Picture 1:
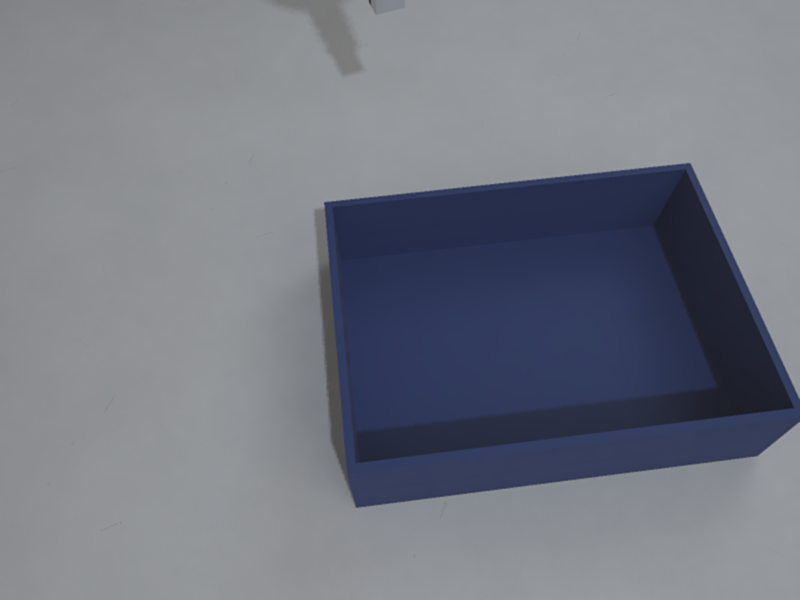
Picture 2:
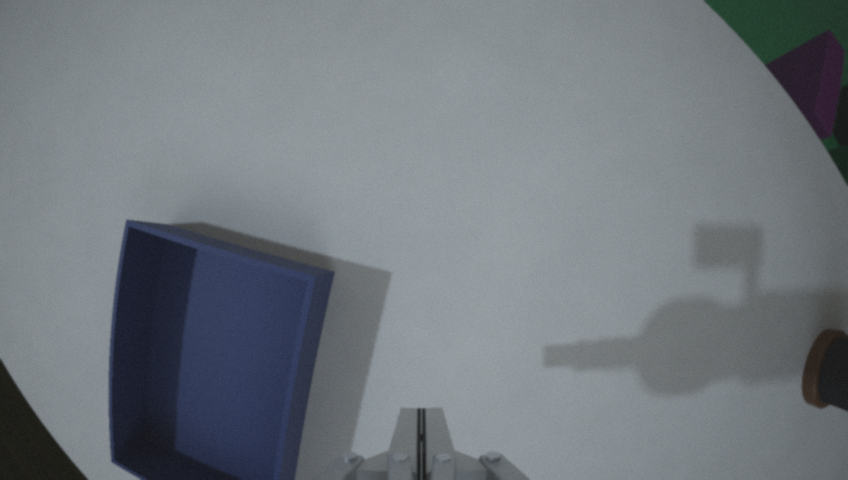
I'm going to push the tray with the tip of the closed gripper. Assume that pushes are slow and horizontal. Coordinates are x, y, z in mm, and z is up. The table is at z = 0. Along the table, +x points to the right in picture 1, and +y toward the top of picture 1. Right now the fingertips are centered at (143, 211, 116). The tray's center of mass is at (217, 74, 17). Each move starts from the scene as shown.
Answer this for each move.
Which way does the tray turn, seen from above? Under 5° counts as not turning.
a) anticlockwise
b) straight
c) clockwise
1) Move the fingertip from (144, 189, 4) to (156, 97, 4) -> a
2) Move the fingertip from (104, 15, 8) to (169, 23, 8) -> a
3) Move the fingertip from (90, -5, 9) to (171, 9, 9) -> a
